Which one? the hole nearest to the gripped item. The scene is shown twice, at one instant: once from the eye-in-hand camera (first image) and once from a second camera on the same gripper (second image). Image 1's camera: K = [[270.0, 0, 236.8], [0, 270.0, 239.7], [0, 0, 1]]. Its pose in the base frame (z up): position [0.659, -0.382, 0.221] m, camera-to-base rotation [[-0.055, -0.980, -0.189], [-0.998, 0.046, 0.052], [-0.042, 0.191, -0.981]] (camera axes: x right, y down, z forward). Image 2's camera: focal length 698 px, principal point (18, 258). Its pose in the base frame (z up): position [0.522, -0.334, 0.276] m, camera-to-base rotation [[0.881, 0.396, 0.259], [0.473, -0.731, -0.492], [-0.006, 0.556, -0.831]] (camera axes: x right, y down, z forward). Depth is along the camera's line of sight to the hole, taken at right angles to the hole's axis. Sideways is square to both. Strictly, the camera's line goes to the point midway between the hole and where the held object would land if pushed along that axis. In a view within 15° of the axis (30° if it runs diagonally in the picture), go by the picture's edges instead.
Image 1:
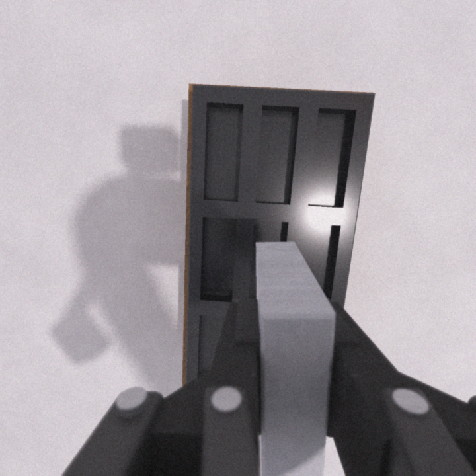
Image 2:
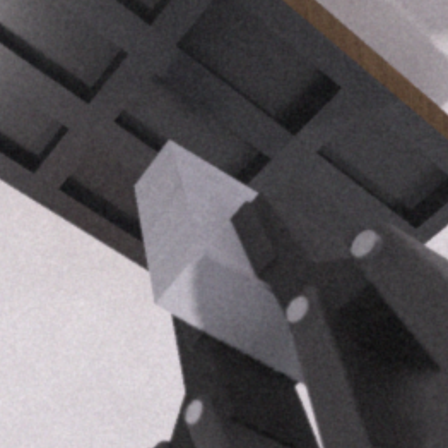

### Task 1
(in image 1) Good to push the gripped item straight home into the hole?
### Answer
Not yet. Tilt the gripped item's back end 4 deg toward the viewer, pivoting on its leading end. Turn it 5 deg clockwise, as seen from its back end. Then guide it straight in.
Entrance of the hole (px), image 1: (267, 264)
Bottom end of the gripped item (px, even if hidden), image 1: (274, 293)
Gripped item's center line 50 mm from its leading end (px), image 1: (291, 384)
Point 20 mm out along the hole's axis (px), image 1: (270, 275)
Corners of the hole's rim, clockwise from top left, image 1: (254, 220), (288, 222), (280, 306), (248, 303)
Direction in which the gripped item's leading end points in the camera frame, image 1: [0.05, -0.27, 0.96]
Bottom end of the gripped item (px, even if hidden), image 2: (222, 204)
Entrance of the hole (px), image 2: (193, 140)
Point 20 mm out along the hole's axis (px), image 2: (207, 169)
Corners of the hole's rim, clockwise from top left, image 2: (153, 72), (271, 159), (229, 202), (113, 121)
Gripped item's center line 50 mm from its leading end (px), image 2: (265, 312)
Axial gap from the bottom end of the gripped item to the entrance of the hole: 42.0 mm
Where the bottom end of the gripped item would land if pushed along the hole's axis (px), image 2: (191, 139)
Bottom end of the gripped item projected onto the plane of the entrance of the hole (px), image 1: (267, 265)

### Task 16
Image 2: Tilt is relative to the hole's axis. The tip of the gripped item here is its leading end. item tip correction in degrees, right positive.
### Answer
-2
